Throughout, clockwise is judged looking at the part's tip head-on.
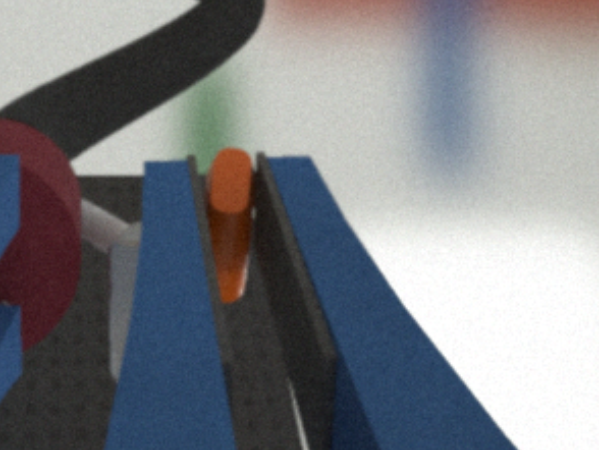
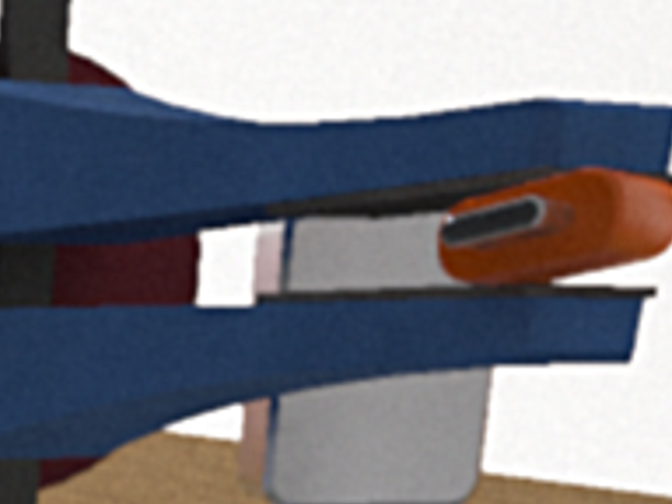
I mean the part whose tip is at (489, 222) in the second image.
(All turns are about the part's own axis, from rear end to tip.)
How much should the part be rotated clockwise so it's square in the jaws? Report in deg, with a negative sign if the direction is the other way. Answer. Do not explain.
12
